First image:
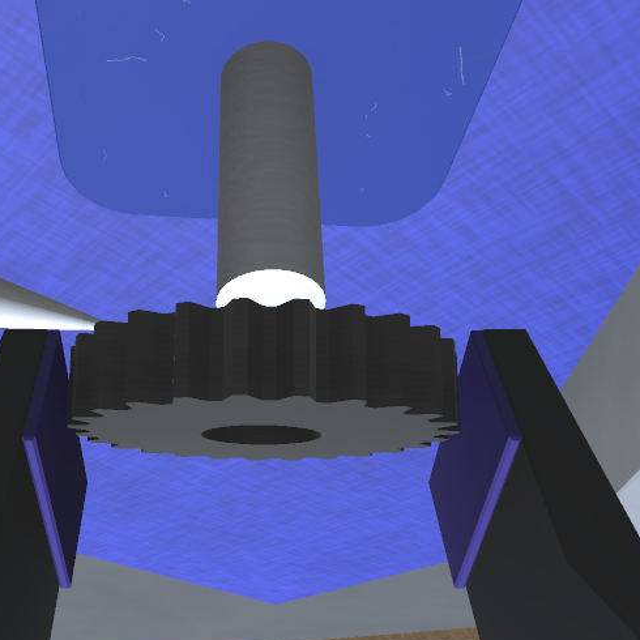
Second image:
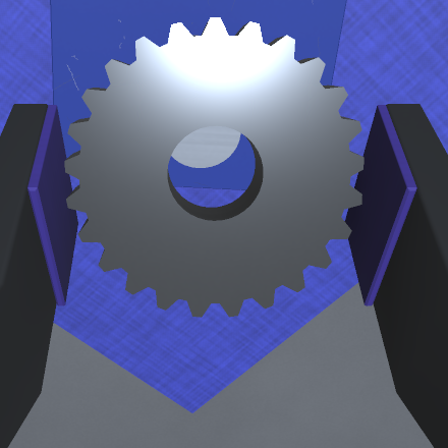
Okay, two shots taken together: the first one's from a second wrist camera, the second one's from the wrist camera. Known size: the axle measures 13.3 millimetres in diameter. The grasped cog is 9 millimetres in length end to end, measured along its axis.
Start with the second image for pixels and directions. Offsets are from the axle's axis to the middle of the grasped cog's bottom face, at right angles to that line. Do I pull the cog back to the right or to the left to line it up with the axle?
left
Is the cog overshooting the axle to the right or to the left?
right
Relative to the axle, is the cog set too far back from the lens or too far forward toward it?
Too far back from the lens, 1.8 mm.
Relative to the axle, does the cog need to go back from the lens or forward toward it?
Forward toward the lens, 1.8 mm.
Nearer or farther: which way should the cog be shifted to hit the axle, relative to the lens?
Nearer
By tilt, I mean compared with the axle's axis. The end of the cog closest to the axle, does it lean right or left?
It leans left.
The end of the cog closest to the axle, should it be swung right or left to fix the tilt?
It should be swung right.
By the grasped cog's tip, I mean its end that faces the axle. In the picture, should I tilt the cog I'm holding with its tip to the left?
No
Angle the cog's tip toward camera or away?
toward
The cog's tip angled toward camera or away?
away
